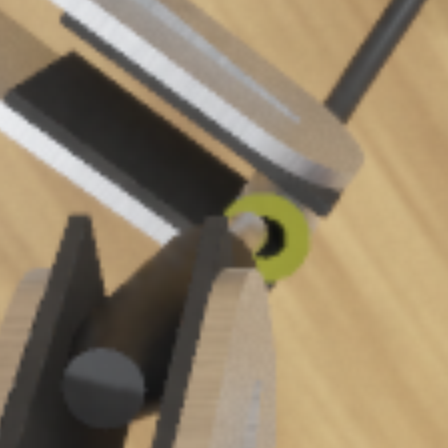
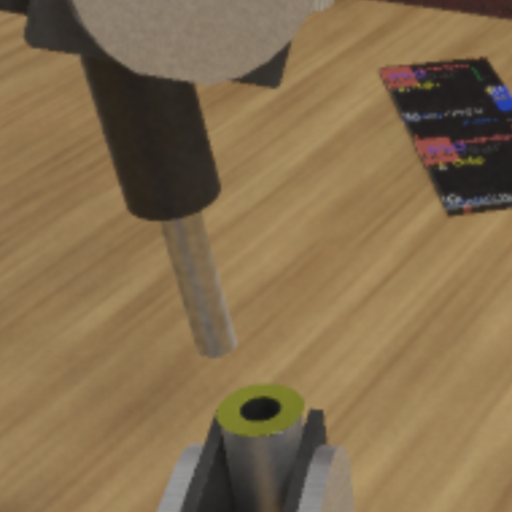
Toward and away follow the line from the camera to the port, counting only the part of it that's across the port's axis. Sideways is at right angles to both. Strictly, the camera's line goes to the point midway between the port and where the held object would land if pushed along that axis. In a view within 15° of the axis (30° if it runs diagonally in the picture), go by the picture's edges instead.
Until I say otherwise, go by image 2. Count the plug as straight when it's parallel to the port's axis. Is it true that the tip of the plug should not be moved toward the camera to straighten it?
No
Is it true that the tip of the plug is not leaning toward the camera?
Yes
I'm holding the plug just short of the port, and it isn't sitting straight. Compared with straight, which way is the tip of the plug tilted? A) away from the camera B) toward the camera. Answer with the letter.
A
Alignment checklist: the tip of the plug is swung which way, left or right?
right
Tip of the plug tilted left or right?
Right
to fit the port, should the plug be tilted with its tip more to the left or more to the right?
left
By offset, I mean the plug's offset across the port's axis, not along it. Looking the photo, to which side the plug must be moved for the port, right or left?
Right
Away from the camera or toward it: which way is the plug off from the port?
toward
